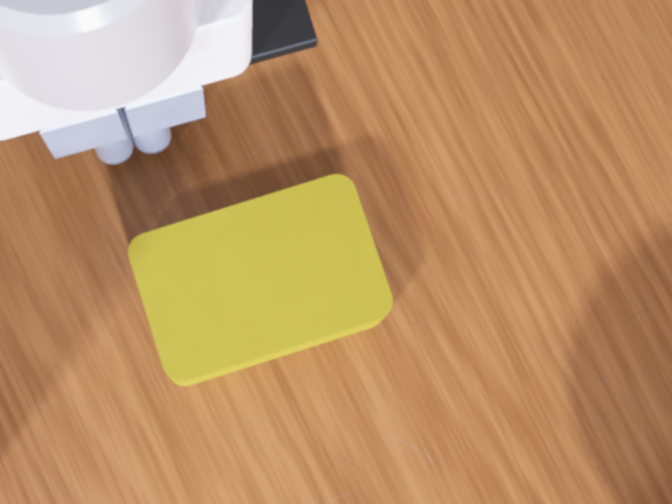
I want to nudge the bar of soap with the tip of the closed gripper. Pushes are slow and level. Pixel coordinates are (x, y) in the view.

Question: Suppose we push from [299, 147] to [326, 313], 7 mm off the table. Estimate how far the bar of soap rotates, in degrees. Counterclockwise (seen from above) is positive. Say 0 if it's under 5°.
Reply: -47

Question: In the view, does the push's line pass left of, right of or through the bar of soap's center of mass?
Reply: Right of it

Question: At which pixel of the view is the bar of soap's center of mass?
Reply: [259, 281]

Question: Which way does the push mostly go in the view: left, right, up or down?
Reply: down
